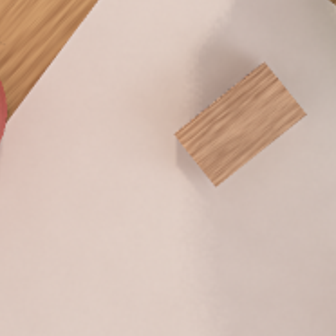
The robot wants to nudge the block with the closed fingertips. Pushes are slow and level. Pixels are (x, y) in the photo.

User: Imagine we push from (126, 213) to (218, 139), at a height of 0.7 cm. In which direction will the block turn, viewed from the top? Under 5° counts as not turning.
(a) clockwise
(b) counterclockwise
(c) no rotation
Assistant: c
